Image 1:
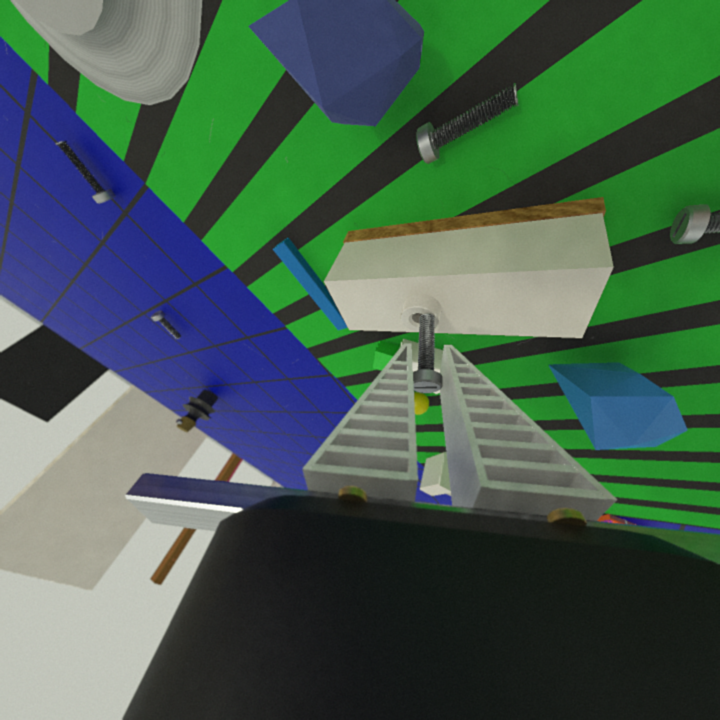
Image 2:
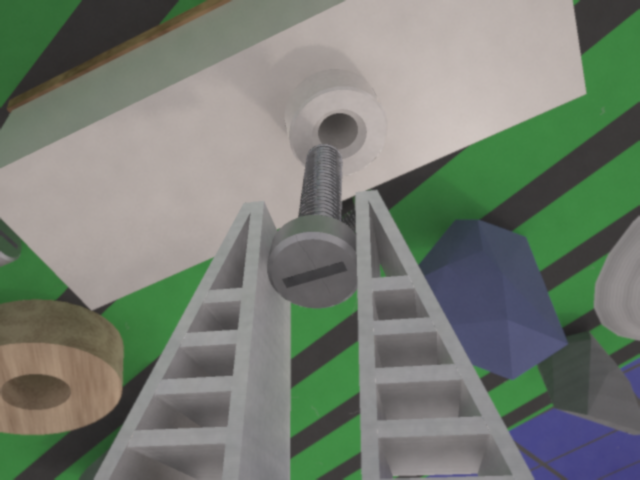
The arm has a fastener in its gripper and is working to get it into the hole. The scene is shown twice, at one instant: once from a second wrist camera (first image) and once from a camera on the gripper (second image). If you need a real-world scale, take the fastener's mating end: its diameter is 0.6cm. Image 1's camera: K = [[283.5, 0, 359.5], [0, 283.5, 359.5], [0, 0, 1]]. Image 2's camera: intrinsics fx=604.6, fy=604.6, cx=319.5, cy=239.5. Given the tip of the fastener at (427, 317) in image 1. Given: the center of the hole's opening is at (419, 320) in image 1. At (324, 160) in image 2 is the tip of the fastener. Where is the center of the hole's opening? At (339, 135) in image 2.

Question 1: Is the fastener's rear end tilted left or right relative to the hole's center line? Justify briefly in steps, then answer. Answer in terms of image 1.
Leading end at (427, 317)
30 mm back along its center line: (425, 387)
If it were straight, that would be at (410, 382)
The difference has a component of 16.0 px right
At about 2.95 px/mm, that's 16.0 / 2.95 = 5.4 mm
Its rear end leans asin(5.4 / 30) = 10° that way, so its leading end points left
Answer: right
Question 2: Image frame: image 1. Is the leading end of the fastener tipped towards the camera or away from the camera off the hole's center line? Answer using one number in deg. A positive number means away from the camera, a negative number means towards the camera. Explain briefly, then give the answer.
If it were straight, the fastener would be seen about 49° from end-on
It's seen about 54° from end-on
Its rear end leans 54 - 49 = 5° away from the camera, so its leading end points towards the camera
Answer: -5
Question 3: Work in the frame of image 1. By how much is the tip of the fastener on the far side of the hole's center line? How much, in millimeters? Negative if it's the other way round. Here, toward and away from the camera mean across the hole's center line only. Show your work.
Image 1: leading end at (427, 317), hole at (419, 320)
Image 2: leading end at (324, 160), hole at (339, 135)
Let g be the gap along the axis, d the offset away from image 1's camera, and s the offset to the right in image 1
s ≈ 2.8 mm
In image 1 it looks -1.9 mm out along the axis: 0.76 g + 0.65 d - 0.01 s = -1.9
In image 2 it looks 2.8 mm out along the axis: 0.49 g - 0.85 d - 0.21 s = 2.8
Solving: g = 0.6 mm, d = -3.6 mm
Answer: -3.6
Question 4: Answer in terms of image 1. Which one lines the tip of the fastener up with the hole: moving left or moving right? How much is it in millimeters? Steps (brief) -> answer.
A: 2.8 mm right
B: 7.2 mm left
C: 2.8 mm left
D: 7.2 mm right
Leading end at (427, 317), hole at (419, 320)
Gap along the axis ≈ 0.7 mm
Pushed straight in, it lands at (427, 316)
Its miss has a component of 7.0 px right
Scale that way ≈ 2.51 px/mm
Offset = 7.0 / 2.51 = 2.8 mm
Answer: C
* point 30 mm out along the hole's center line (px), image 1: (402, 382)
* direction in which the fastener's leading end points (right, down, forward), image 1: [0.12, -0.88, 0.45]
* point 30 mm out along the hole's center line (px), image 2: (382, 253)
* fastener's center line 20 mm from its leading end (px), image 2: (318, 228)
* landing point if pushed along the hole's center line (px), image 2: (323, 157)
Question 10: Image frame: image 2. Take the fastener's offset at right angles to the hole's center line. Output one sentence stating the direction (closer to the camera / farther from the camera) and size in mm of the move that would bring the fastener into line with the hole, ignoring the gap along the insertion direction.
Move it 3.0 mm closer to the camera.
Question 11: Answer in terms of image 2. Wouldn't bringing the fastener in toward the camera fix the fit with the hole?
Yes
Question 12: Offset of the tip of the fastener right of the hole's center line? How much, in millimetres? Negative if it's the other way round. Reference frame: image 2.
-3.4
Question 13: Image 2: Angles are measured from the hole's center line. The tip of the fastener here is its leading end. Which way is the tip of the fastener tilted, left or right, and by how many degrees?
Right, 9 degrees
